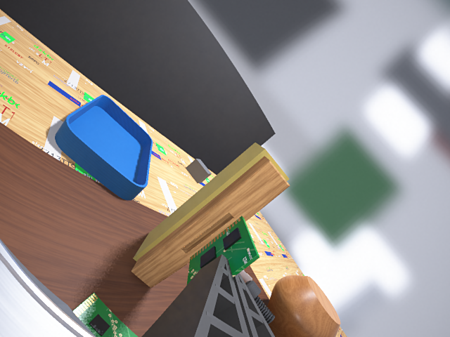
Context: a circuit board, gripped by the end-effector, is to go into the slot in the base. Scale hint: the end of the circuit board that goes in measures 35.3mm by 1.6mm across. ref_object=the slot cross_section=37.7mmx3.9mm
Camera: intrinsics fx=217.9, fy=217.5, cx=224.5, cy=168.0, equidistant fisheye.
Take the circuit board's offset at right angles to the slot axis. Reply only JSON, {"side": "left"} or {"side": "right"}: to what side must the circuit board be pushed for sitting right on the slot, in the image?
{"side": "left"}
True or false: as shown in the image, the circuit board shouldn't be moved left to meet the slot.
False
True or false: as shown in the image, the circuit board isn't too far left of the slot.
True
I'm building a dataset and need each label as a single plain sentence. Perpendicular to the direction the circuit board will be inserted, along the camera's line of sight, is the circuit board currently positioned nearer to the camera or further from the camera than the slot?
It is positioned nearer to the camera.
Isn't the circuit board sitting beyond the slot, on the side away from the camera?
No
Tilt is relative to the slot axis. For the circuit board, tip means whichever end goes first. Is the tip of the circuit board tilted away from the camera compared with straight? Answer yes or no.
yes
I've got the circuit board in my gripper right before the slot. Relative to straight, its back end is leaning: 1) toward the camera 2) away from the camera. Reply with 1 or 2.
1
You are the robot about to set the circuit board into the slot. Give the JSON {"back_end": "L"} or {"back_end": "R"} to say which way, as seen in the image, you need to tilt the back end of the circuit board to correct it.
{"back_end": "L"}
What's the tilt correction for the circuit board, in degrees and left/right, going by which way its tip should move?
4° right
